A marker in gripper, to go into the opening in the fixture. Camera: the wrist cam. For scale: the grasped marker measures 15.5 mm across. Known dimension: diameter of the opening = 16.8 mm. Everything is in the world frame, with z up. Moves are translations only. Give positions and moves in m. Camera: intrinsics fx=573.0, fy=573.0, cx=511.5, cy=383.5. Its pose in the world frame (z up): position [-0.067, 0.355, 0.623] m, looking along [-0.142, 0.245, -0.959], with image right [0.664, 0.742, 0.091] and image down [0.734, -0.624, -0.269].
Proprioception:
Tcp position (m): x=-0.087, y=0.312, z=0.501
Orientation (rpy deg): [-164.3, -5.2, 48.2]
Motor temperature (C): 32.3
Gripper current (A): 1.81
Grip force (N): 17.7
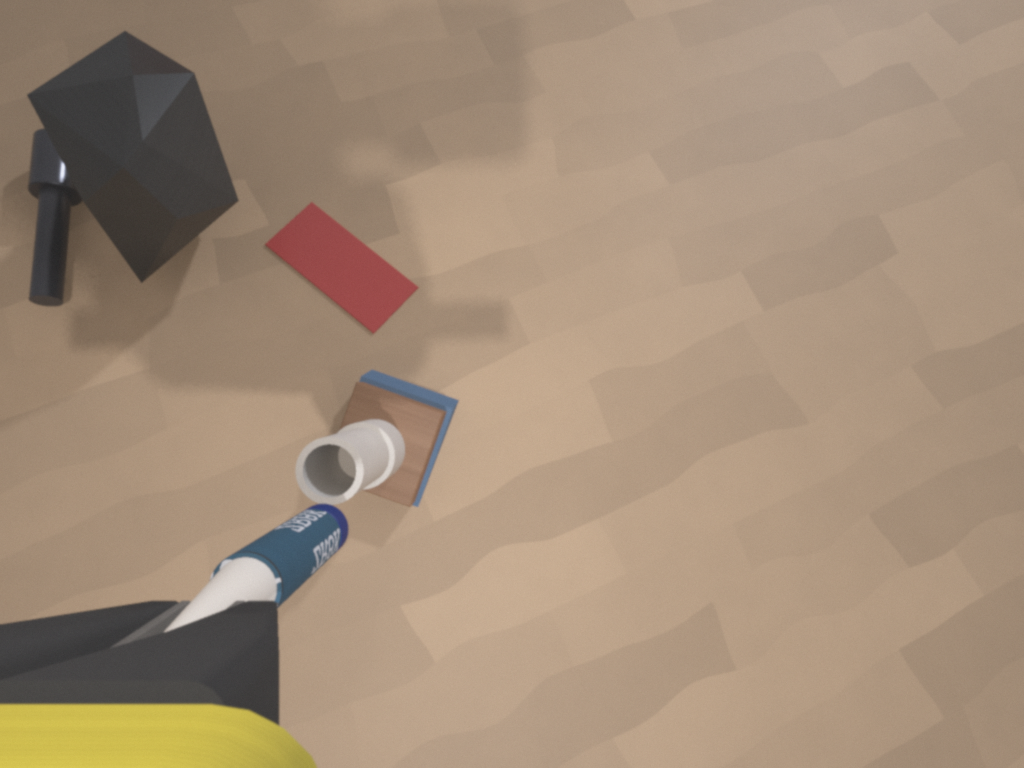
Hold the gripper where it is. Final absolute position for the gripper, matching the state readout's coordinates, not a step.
x=-0.087, y=0.312, z=0.501
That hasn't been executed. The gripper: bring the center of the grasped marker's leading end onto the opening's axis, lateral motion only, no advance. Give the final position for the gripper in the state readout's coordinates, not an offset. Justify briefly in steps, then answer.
Now at x=-0.087, y=0.312, z=0.501
Move by x=-0.012, y=0.010, z=0.004
x: -0.087 - 0.012 = -0.099
y: 0.312 + 0.010 = 0.322
z: 0.501 + 0.004 = 0.505
Answer: x=-0.099, y=0.322, z=0.505
